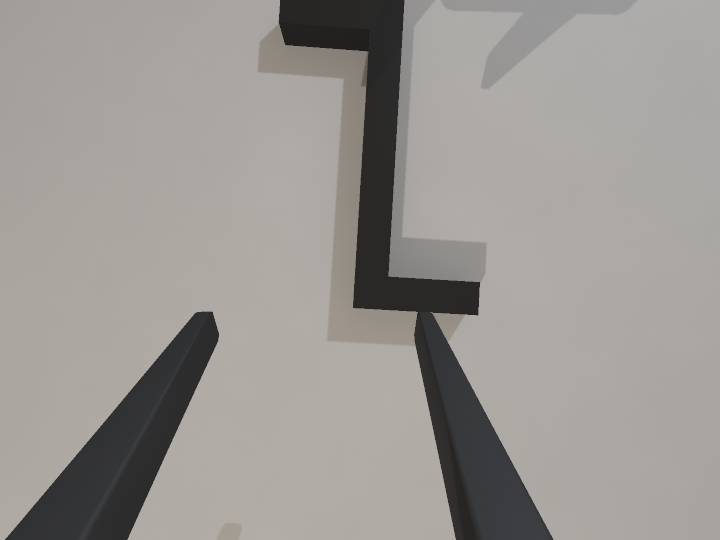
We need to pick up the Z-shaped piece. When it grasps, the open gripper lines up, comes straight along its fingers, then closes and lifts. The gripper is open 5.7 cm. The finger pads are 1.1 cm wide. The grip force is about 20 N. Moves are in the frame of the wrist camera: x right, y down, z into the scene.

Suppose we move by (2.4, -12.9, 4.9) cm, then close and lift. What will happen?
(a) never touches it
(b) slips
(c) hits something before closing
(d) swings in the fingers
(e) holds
a

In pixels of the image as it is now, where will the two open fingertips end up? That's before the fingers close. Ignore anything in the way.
(320, 6) and (451, 9)

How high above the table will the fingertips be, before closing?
4.6 cm

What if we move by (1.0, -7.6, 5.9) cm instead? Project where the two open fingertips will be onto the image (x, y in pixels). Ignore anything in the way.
(292, 137) and (416, 139)

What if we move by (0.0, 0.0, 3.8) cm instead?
(257, 308) and (399, 308)

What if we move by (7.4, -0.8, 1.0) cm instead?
(467, 292) and (645, 293)

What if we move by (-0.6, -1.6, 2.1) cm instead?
(224, 268) and (388, 269)
